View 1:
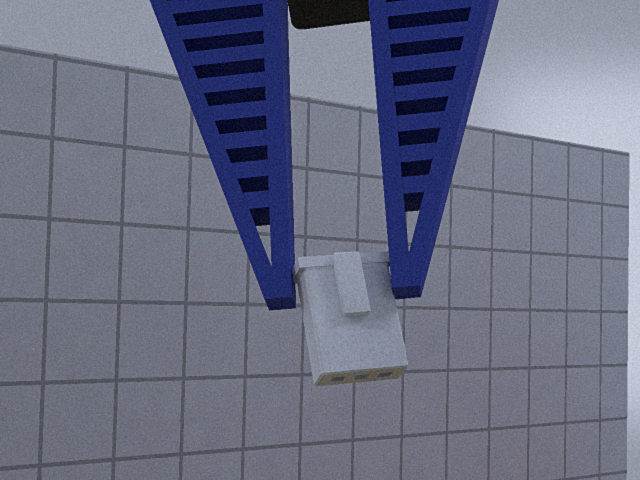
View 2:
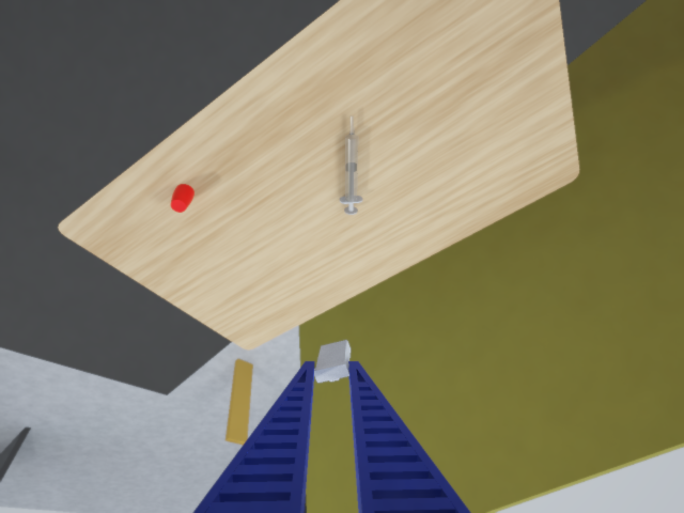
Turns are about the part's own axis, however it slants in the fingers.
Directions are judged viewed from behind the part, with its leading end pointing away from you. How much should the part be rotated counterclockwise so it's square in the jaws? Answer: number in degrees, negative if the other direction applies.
-19

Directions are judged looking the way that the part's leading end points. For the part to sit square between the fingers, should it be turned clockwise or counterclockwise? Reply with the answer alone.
clockwise

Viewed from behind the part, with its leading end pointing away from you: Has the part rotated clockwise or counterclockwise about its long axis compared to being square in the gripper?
counterclockwise

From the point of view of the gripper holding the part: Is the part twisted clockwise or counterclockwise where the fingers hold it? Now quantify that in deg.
19° counterclockwise
